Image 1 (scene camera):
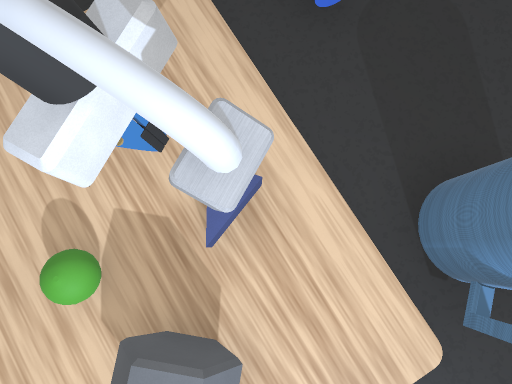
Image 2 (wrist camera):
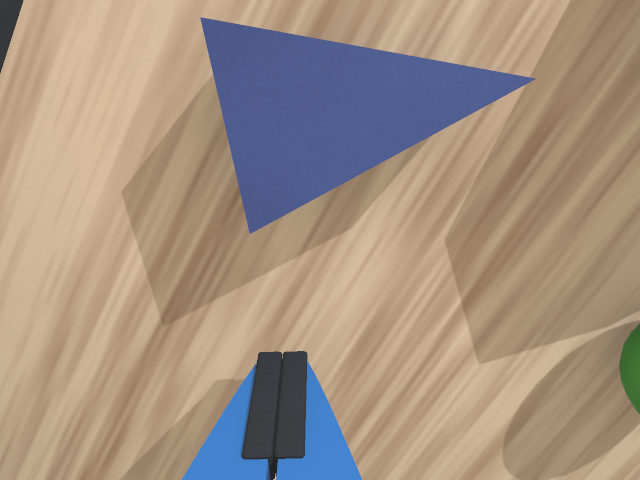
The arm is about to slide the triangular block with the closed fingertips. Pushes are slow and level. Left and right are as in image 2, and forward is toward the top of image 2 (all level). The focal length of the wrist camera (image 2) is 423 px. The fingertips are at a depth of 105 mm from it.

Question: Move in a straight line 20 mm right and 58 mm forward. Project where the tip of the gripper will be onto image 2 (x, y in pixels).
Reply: (373, 119)

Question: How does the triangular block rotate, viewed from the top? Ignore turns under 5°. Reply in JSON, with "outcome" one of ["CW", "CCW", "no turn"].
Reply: {"outcome": "CCW"}

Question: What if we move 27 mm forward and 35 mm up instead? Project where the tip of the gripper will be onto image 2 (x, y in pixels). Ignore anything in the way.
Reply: (260, 338)

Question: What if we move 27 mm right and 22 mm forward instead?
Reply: (398, 282)
